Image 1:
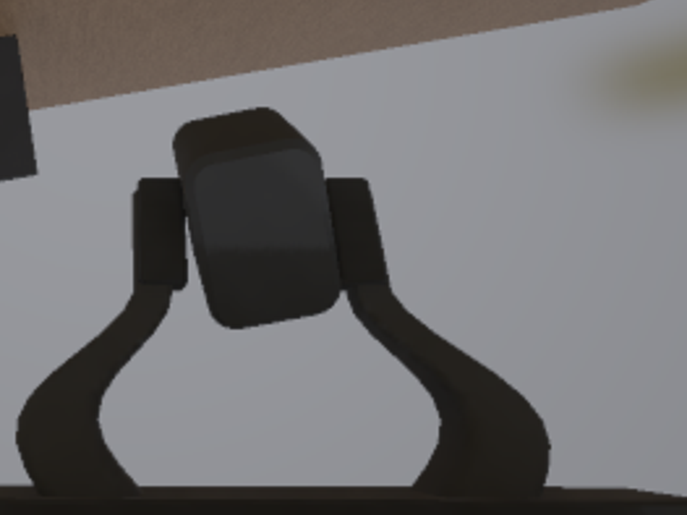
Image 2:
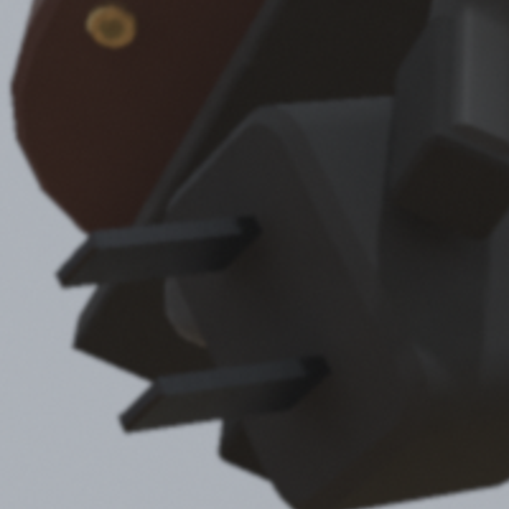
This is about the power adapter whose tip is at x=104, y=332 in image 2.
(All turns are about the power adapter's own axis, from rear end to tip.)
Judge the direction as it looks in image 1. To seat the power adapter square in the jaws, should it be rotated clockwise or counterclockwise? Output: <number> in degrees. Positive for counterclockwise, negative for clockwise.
-11
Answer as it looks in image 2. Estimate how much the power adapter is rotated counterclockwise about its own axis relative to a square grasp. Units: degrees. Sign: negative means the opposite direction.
-11
